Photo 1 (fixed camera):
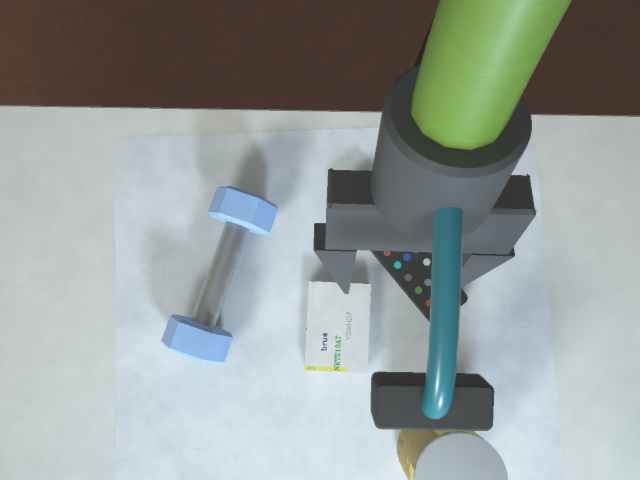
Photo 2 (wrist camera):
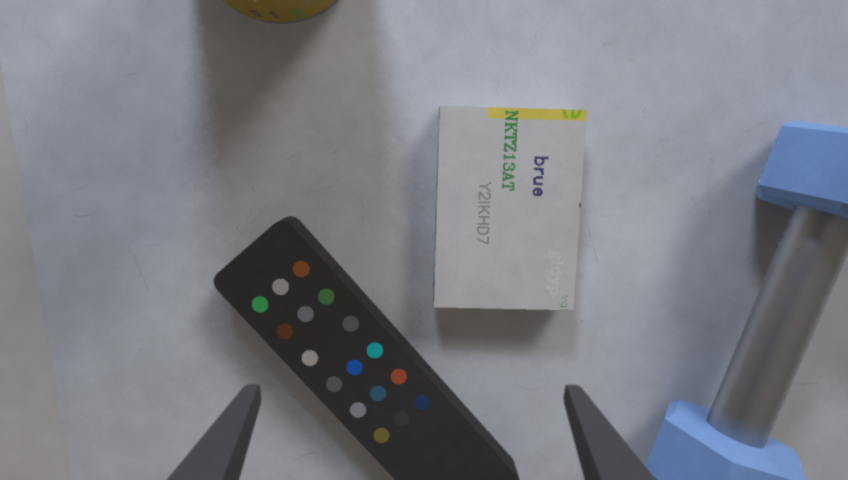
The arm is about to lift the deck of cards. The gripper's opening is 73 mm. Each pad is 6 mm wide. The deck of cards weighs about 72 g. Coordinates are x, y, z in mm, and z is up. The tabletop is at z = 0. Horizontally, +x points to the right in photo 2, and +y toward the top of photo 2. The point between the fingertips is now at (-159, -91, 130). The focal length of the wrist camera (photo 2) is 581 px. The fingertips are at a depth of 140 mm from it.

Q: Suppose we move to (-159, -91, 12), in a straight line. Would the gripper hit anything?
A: Yes

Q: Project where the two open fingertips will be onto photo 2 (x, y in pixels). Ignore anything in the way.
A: (330, 280) and (496, 281)

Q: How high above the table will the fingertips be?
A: 12 mm

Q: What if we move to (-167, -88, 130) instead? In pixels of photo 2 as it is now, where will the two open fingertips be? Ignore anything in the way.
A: (223, 378) and (528, 379)

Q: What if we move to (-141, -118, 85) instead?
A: (353, 410) and (578, 410)

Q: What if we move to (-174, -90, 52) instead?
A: (274, 301) and (470, 302)

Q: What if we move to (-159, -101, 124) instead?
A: (268, 418) and (556, 418)
